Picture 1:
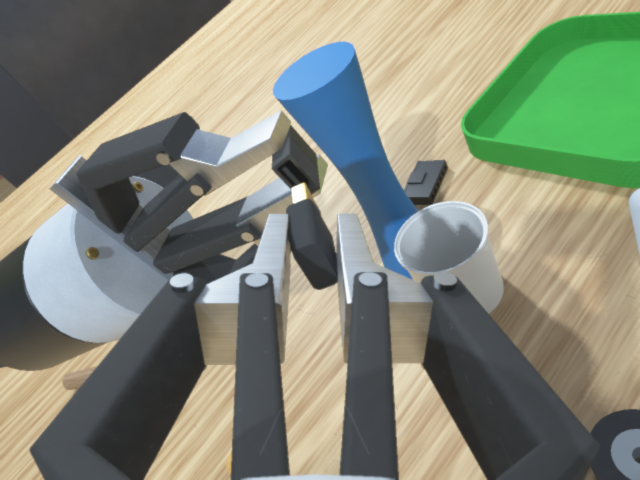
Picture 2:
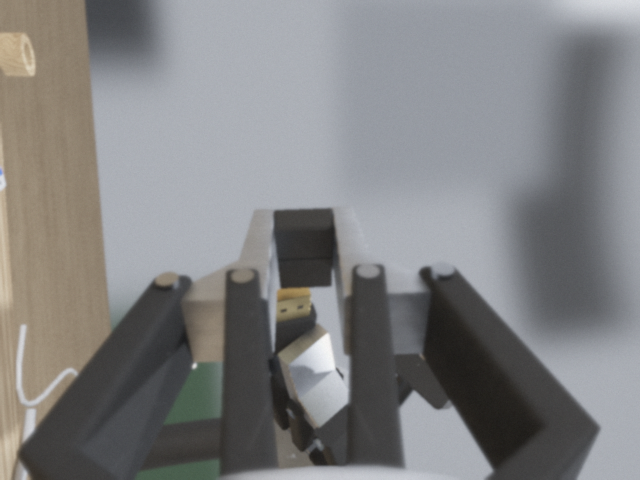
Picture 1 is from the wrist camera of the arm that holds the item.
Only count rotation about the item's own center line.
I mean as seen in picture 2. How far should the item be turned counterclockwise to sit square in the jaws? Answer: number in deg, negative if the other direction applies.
+24
